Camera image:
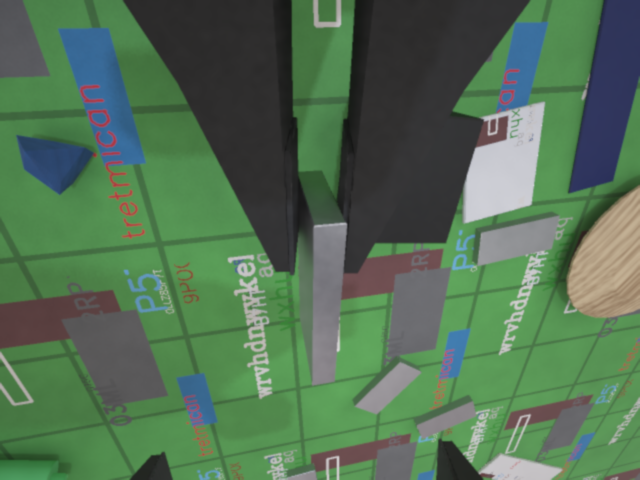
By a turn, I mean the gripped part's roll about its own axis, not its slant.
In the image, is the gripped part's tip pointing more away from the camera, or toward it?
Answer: away
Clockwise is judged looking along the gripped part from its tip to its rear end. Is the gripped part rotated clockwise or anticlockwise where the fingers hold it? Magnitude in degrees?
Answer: clockwise, 11 degrees
